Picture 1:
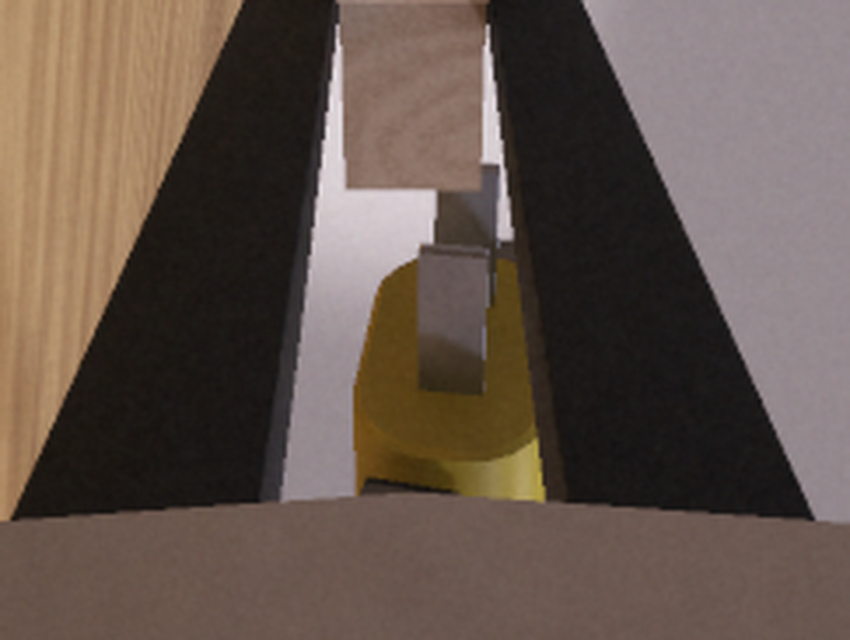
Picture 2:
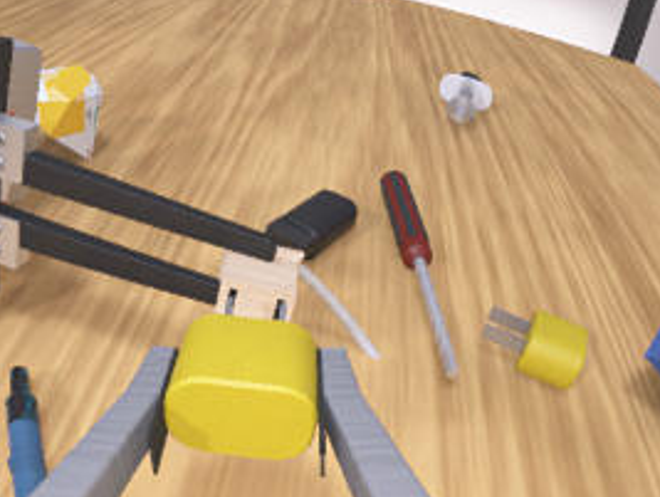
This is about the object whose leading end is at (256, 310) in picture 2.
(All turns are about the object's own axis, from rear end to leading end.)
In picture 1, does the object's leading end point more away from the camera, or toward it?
toward
